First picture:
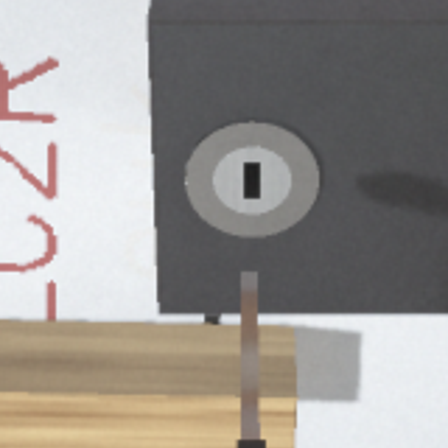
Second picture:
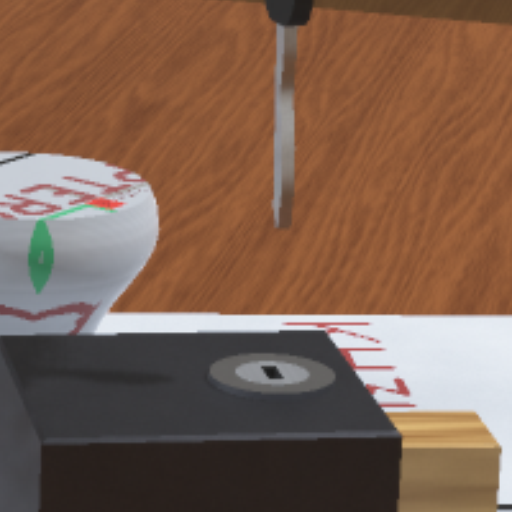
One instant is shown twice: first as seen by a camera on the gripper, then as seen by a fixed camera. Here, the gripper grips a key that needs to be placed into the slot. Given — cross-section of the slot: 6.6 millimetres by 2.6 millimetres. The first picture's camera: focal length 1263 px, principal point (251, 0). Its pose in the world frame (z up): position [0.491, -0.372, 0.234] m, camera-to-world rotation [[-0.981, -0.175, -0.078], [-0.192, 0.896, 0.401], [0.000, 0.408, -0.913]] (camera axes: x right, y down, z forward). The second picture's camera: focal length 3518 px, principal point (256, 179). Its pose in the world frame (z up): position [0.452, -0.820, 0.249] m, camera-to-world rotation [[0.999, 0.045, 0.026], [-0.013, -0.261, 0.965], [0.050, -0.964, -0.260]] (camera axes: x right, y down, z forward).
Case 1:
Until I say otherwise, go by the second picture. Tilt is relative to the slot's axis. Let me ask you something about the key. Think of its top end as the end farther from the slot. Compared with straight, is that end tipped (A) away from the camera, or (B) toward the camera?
A
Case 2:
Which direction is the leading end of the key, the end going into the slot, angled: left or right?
right
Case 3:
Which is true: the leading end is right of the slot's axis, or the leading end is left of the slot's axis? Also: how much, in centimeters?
Right, 0.05 cm
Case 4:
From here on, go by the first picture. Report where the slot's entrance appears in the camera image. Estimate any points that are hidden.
(252, 180)
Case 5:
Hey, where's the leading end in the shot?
(249, 276)
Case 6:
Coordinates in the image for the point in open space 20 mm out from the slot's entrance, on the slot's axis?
(252, 257)
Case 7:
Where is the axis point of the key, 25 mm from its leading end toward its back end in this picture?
(250, 423)
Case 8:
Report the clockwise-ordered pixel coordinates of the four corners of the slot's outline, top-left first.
(243, 162), (260, 162), (260, 198), (244, 198)
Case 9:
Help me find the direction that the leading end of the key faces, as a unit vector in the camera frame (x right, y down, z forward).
[-0.01, -0.52, 0.86]
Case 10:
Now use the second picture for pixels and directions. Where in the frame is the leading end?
(283, 227)
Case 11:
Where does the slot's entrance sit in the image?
(272, 373)
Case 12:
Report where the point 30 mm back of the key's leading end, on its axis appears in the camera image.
(286, 45)
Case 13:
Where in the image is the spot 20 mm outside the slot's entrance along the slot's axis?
(278, 256)
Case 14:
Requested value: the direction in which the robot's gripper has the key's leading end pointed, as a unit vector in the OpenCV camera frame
[-0.02, 0.99, 0.15]
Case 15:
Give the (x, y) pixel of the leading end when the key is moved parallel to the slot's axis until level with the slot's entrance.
(275, 374)
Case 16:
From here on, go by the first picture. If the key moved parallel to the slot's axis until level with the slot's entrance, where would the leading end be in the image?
(249, 178)
